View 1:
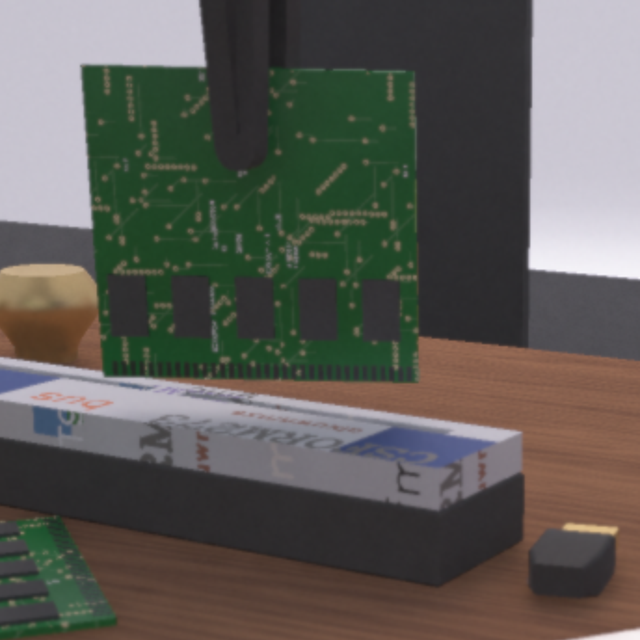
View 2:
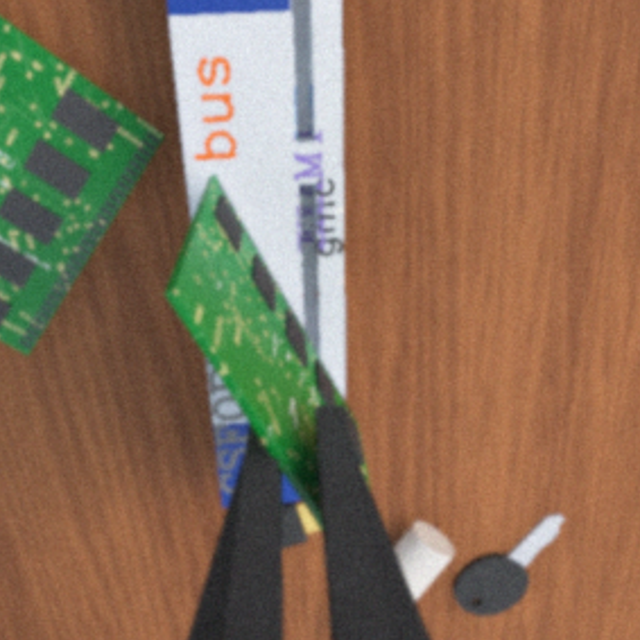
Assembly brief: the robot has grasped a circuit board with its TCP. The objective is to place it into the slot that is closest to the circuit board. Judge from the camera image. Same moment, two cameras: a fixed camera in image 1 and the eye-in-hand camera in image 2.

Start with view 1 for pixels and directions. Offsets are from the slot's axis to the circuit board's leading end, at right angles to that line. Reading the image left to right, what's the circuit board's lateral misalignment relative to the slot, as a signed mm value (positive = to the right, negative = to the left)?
-10.7 mm
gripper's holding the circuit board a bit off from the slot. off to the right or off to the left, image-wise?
to the left
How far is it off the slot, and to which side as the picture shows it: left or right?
10.7 mm to the left
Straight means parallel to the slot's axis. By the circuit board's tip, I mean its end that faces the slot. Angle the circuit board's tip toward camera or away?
toward
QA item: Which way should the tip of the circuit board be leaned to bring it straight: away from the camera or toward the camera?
The tip should be leaned 5° toward the camera.
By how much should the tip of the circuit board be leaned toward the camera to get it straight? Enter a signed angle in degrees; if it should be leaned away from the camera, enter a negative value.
5°
